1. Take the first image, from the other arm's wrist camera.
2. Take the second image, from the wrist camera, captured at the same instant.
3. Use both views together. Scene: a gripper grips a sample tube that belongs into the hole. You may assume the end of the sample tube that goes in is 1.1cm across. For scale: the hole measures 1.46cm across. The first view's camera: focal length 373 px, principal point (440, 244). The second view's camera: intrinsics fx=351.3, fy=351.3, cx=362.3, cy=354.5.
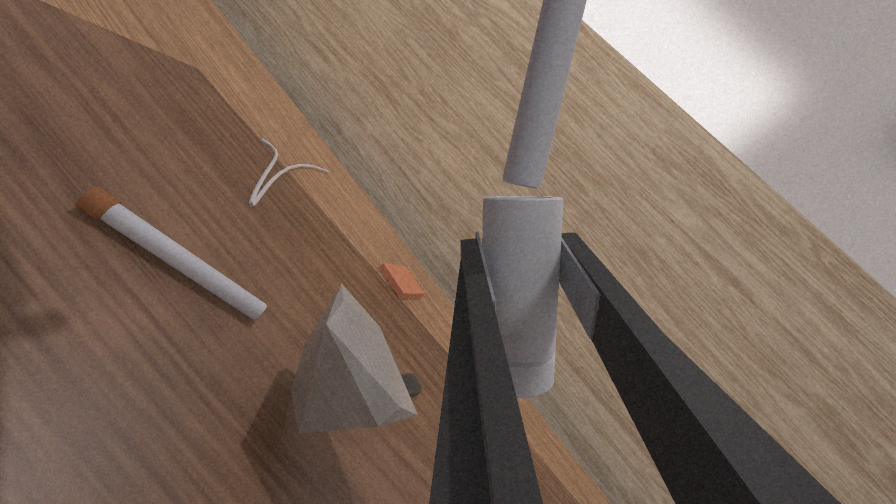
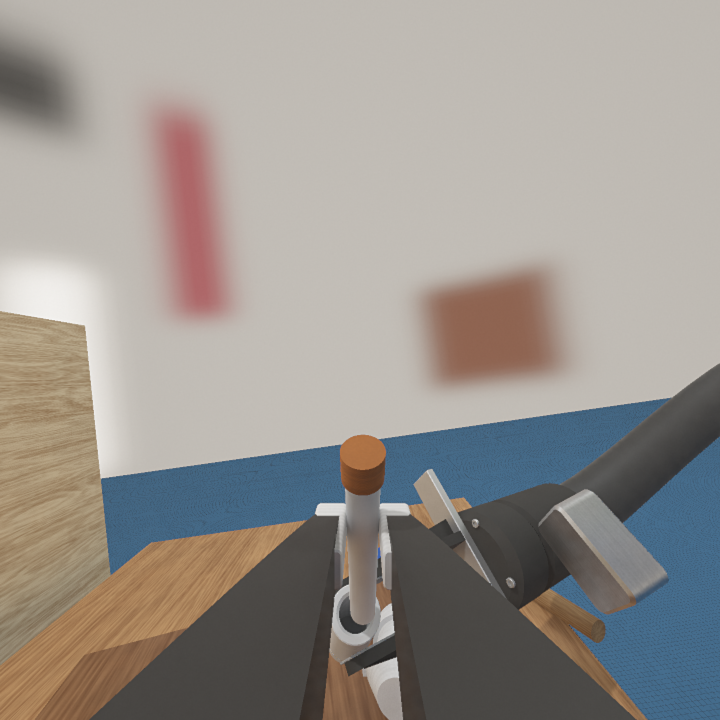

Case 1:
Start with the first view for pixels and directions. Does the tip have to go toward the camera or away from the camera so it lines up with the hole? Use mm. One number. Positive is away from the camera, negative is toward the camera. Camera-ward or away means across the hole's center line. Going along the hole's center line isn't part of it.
+2.9
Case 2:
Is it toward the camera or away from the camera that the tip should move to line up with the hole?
Away
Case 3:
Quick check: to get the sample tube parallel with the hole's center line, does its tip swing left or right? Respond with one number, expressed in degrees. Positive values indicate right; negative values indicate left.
+11
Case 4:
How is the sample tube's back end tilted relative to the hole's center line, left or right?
Right
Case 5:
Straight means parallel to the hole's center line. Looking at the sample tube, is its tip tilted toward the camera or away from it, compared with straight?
toward
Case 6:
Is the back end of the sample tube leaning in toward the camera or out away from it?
away
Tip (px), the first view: (520, 185)
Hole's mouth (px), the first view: (522, 197)
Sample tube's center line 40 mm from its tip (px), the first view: (556, 35)
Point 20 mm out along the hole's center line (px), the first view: (524, 125)
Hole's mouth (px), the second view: (355, 612)
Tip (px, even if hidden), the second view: (362, 610)
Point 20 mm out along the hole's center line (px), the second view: (359, 601)
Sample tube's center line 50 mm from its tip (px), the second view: (362, 547)
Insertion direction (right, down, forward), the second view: [-0.10, 0.73, 0.67]
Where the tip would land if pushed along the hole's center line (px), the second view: (362, 612)
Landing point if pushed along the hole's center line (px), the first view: (520, 197)
